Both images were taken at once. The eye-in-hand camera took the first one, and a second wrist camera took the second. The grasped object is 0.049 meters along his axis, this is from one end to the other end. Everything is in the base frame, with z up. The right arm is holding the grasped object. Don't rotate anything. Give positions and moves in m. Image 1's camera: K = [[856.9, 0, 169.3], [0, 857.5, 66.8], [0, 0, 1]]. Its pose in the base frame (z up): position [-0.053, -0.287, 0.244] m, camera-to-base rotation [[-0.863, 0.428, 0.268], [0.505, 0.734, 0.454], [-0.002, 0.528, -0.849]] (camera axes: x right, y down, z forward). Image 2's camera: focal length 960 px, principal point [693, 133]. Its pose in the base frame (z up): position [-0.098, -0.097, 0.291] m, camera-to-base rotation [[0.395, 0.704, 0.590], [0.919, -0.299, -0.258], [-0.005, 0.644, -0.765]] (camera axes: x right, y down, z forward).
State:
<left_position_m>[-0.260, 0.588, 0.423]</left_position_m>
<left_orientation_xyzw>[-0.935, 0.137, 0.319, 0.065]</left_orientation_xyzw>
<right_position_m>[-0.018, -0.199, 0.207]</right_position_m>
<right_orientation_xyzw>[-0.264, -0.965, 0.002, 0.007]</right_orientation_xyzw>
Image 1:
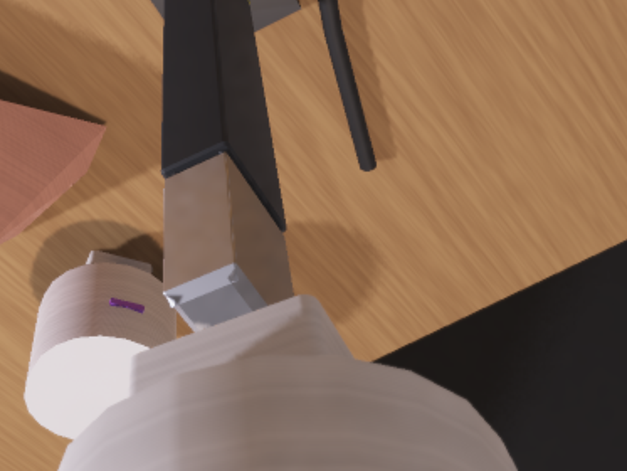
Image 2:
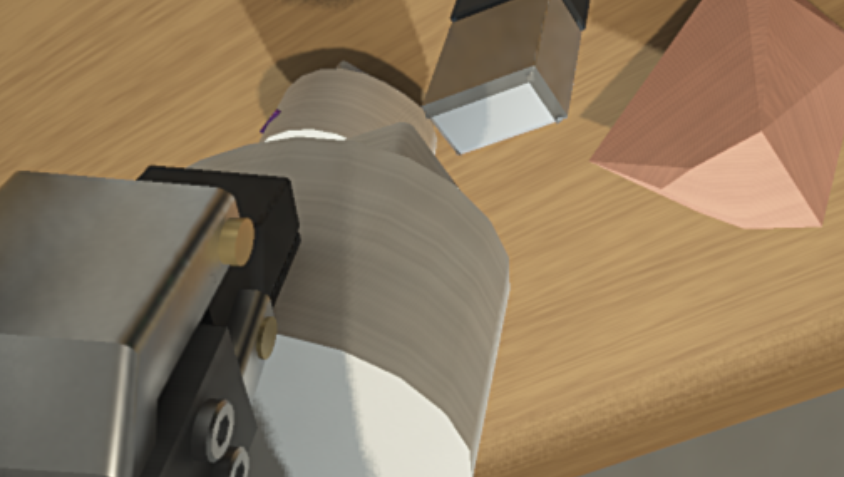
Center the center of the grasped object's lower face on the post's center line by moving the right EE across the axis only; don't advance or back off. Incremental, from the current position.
[0.012, 0.015, 0.000]

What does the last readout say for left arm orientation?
[-0.935, 0.137, 0.319, 0.065]

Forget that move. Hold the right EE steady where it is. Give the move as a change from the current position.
[0.000, 0.000, 0.000]
